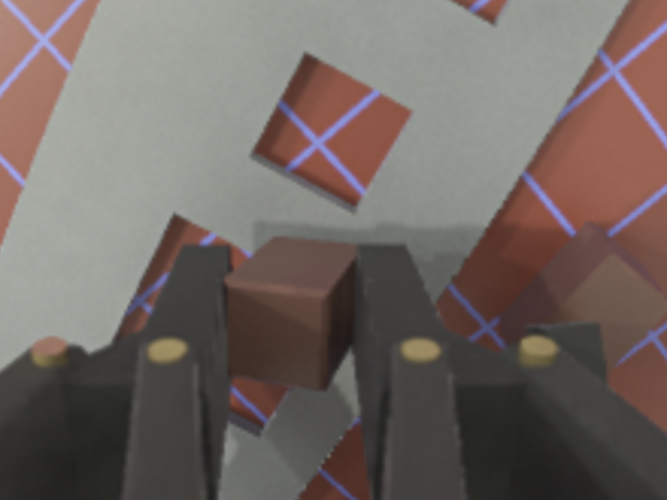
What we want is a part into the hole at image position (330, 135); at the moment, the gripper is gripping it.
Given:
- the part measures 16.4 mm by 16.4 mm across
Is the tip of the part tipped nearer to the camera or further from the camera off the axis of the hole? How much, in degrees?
4° further
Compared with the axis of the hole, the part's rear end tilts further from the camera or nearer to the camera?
Nearer
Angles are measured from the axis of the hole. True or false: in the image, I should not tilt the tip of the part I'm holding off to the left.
False
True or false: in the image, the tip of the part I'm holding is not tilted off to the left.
True
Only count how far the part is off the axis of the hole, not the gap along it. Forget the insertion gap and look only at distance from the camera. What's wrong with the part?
Too far from the camera.
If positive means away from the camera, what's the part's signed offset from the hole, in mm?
+26.7 mm
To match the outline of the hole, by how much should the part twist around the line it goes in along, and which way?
Clockwise, 28°.
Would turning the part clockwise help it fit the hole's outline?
Yes.
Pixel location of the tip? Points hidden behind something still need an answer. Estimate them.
(318, 282)
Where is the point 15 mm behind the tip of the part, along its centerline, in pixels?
(295, 310)
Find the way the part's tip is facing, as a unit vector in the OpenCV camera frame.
[0.28, -0.24, 0.93]
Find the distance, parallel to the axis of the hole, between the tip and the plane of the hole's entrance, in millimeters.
Hard to tell from nearly end-on: roughly 0 to 13 mm. A side view would settle it.
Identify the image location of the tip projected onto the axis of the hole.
(329, 138)
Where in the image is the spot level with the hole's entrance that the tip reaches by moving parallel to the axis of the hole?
(319, 277)
